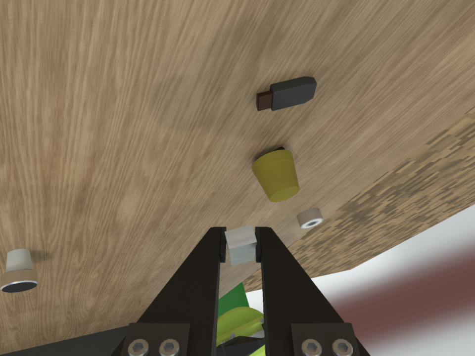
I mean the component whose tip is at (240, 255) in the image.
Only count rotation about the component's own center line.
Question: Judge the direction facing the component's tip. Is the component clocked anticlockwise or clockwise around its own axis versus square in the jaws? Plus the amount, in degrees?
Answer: clockwise, 14.6°
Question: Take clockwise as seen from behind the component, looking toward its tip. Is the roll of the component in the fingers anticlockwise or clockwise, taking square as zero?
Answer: anticlockwise
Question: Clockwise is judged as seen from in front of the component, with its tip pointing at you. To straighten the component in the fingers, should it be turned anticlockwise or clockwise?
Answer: anticlockwise
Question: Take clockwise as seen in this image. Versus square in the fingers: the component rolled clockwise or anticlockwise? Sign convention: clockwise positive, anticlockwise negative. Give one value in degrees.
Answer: -14.6
